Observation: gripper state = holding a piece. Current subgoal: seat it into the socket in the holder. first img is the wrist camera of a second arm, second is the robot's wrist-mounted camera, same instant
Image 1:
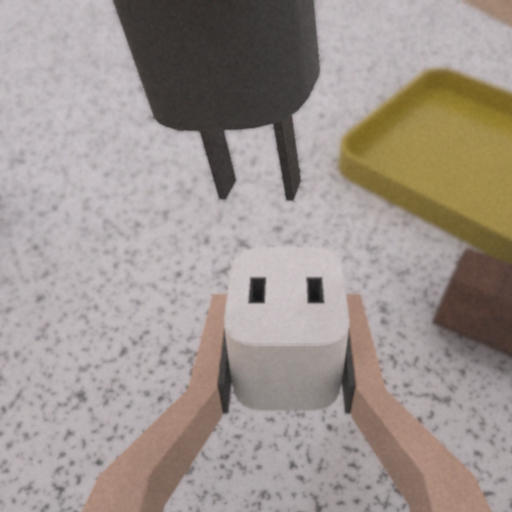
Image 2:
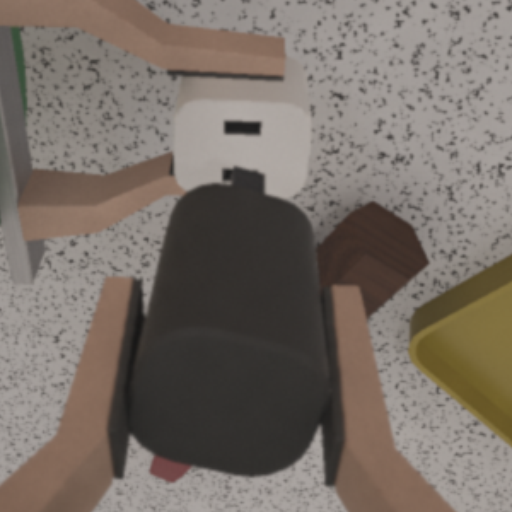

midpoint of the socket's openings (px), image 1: (286, 289)
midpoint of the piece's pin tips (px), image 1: (260, 191)
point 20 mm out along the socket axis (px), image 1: (286, 214)
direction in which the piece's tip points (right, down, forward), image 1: [0.14, 0.72, 0.68]
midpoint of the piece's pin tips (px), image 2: (239, 200)
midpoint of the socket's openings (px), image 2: (241, 152)
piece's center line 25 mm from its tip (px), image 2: (235, 268)
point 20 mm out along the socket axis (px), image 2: (239, 204)
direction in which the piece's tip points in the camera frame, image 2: [0.03, -0.51, 0.86]
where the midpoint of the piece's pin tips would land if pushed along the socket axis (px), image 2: (242, 134)
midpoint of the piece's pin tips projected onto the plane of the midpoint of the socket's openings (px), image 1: (264, 289)

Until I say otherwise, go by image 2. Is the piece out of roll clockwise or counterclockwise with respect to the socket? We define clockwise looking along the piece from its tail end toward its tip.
clockwise

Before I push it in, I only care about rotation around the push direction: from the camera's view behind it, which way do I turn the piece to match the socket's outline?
Counterclockwise

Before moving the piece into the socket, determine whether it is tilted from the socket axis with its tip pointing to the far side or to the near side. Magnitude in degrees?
8.1 degrees to the far side

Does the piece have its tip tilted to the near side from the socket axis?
no

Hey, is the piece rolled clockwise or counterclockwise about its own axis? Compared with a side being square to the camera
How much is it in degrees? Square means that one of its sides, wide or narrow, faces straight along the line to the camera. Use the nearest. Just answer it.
12.6 degrees clockwise

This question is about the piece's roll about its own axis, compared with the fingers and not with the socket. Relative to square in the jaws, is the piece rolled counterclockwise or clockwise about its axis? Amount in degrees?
13.7 degrees clockwise

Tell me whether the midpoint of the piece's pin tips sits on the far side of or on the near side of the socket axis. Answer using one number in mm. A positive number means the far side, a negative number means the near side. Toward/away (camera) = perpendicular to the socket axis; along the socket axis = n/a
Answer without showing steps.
-4.7

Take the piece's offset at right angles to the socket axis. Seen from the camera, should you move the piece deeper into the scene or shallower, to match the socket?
Deeper

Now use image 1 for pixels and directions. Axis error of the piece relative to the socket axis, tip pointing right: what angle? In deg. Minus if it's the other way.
+8.1
